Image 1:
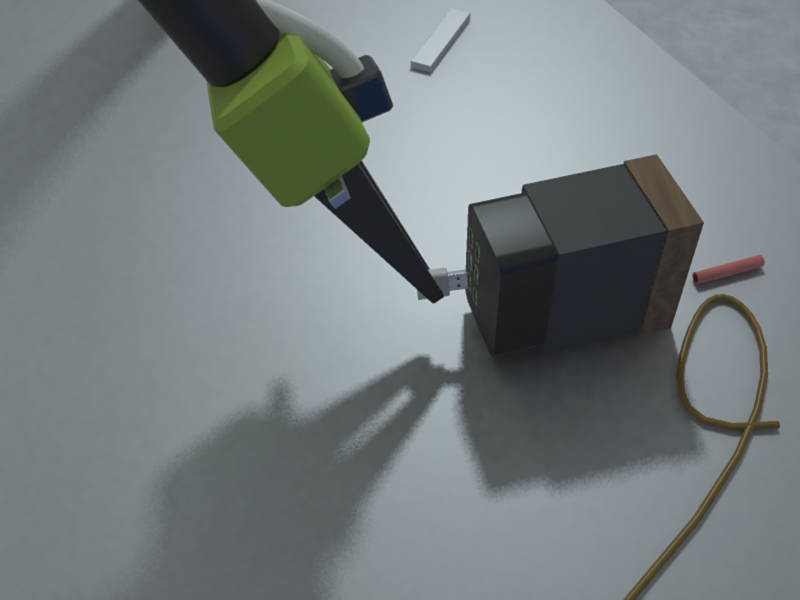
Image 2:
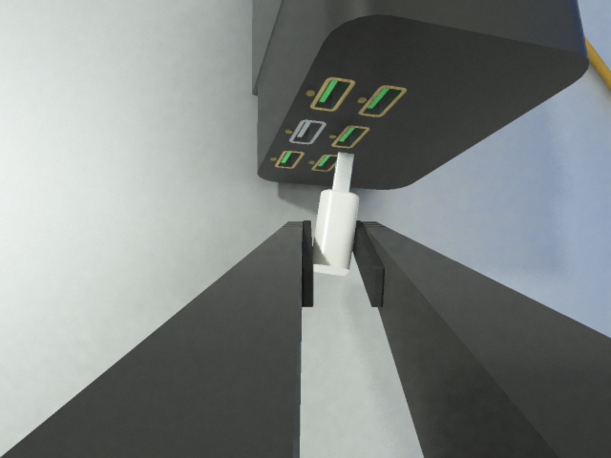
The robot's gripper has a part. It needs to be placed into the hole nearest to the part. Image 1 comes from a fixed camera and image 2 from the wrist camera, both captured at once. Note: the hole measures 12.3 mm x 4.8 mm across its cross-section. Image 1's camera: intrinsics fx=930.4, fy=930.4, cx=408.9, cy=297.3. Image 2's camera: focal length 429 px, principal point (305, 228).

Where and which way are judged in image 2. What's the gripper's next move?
Swing the part's tail end 10° to the right, pivoting on its leading end. Turn it 16° clockwise, as seen from its tail end. Shift the part 2 mm to the right and 2 mm nearer to the camera. Then push it straight in.
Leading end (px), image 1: (467, 278)
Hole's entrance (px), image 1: (476, 274)
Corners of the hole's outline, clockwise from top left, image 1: (475, 265), (478, 270), (477, 283), (474, 278)
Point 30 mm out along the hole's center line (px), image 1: (430, 284)
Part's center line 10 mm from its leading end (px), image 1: (451, 281)
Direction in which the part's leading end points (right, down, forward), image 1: [0.99, -0.14, 0.01]
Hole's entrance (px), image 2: (349, 137)
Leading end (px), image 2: (344, 160)
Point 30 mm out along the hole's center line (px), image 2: (354, 239)
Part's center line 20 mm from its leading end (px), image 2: (334, 226)
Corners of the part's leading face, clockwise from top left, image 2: (338, 151), (354, 153), (350, 168), (335, 166)
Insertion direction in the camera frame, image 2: [-0.02, -0.97, 0.22]
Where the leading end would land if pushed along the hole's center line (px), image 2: (343, 141)
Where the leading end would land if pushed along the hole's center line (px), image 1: (475, 277)
